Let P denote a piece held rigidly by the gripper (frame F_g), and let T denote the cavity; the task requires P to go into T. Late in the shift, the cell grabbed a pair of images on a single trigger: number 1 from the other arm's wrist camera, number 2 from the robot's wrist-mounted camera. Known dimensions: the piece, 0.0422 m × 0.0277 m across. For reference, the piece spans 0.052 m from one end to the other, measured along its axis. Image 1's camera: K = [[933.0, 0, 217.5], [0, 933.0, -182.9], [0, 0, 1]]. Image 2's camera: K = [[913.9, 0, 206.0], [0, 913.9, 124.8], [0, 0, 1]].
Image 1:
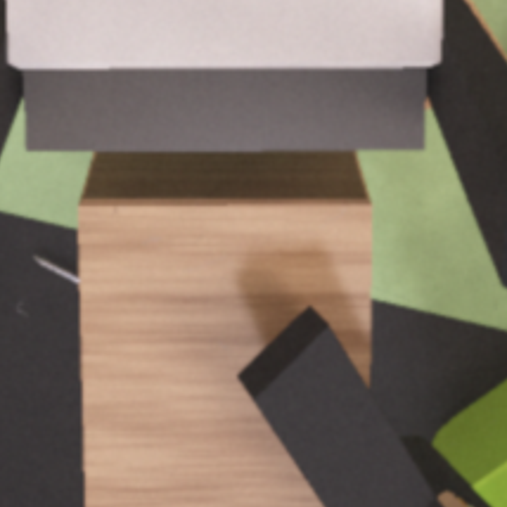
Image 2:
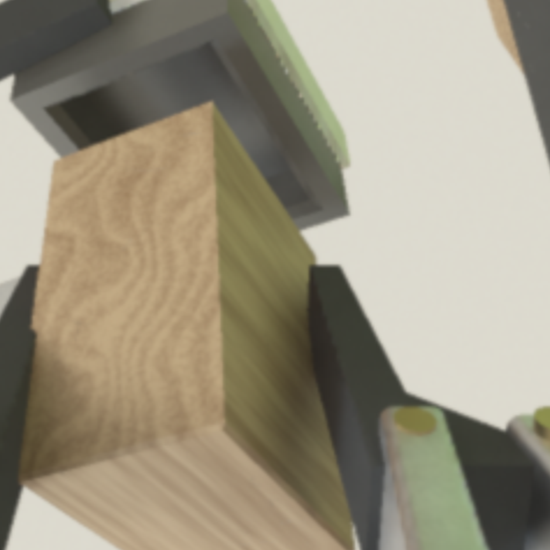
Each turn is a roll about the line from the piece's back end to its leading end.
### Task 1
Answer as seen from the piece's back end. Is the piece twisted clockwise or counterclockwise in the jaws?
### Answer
counterclockwise
